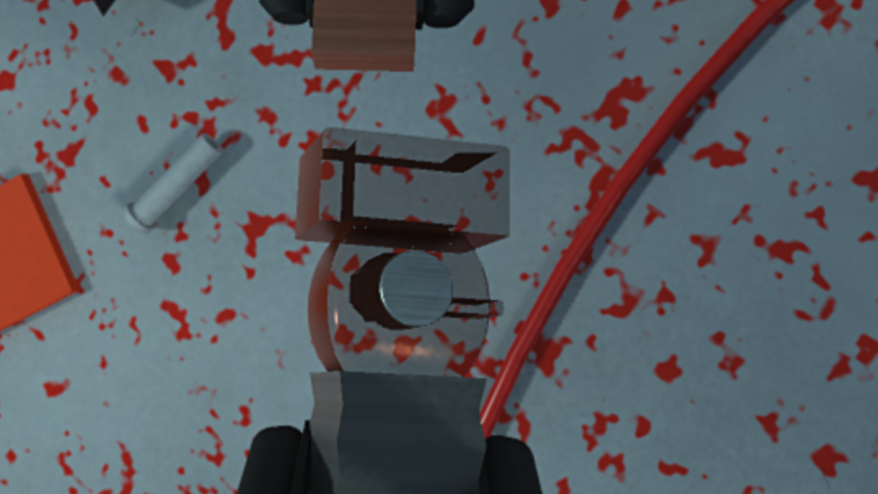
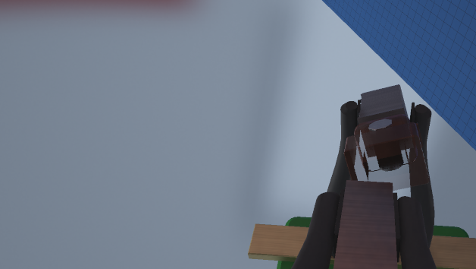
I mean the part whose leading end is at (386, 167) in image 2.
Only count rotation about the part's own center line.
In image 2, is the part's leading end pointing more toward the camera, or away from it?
toward

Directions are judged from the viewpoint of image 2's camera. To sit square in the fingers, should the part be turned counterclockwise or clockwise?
clockwise

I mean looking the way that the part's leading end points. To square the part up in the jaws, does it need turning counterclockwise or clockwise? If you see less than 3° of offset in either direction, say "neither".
counterclockwise

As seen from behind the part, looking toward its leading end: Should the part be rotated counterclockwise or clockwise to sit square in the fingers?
counterclockwise
